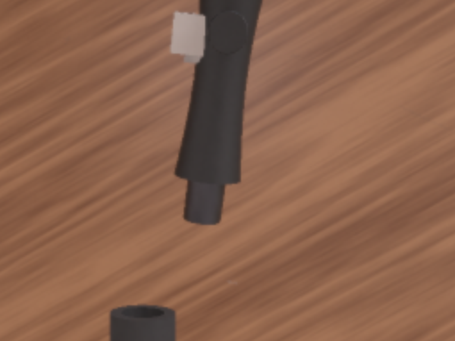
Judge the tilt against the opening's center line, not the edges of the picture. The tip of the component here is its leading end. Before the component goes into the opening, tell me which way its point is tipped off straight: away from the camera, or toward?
Away
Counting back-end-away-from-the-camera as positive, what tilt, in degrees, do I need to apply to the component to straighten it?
4 degrees
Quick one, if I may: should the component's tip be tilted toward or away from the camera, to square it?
Toward
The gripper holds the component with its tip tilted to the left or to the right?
The tip is tilted to the left.
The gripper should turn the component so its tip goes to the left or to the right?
So the tip goes to the right.
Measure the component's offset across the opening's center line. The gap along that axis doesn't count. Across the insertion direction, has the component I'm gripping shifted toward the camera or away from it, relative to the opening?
It has shifted away from the camera.
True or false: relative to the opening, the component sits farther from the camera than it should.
True
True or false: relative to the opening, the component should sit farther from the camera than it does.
False
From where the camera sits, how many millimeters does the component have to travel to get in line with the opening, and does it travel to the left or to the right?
7.8 mm, to the left
